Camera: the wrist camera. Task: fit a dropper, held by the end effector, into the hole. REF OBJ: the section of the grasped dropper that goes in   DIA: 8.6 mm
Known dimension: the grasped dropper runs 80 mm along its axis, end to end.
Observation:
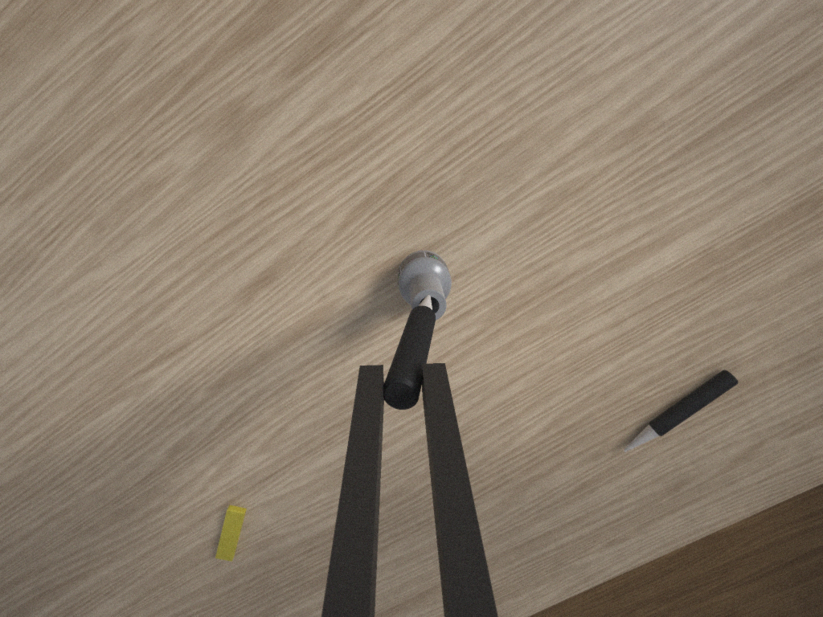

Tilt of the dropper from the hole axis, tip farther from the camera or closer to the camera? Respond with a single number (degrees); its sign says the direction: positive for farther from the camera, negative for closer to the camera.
2

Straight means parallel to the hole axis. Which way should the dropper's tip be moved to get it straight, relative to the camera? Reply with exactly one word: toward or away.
toward

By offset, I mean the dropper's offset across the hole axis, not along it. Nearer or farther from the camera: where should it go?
farther
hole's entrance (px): [429, 306]
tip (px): [428, 296]
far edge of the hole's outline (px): [430, 315]
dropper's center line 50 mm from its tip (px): [413, 347]
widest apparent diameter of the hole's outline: 20 px
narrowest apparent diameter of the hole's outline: 19 px
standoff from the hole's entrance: 0.3 mm
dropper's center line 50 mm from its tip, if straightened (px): [438, 349]
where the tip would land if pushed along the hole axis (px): [428, 296]
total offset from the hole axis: 4.7 mm
